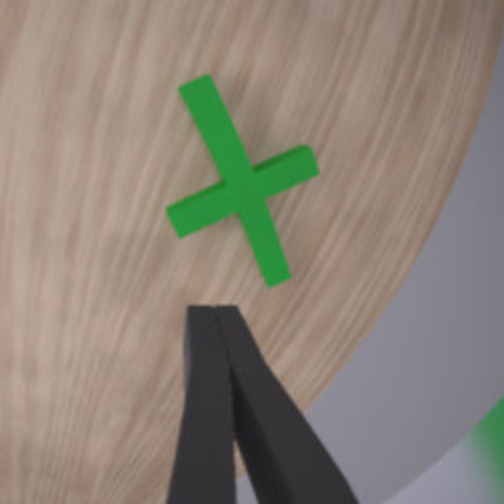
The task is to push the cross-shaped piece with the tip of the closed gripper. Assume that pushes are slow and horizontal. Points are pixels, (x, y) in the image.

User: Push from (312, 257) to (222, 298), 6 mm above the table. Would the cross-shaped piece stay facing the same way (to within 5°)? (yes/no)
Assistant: no

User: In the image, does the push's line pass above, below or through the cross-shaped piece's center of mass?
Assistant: Below it

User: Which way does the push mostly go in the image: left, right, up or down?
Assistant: left
